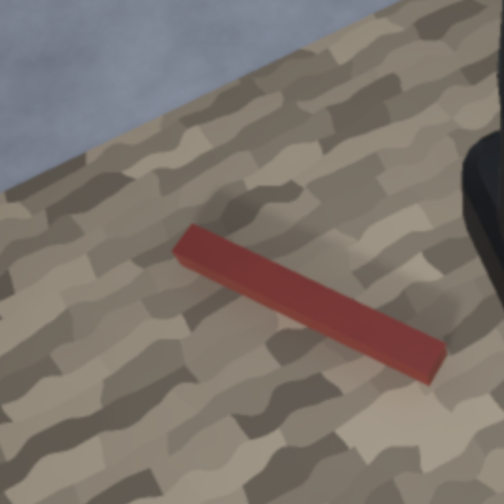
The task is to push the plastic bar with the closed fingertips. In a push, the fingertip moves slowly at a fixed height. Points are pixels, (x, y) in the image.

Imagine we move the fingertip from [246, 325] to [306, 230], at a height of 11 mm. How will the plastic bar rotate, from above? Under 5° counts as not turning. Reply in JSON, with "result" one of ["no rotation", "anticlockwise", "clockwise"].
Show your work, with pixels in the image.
In the image, it goes mostly up.
The center of mass is at [307, 302].
The push's line passes left of the center of mass.
Pushing up, left of the center of mass, turns it clockwise.
Answer: {"result": "clockwise"}
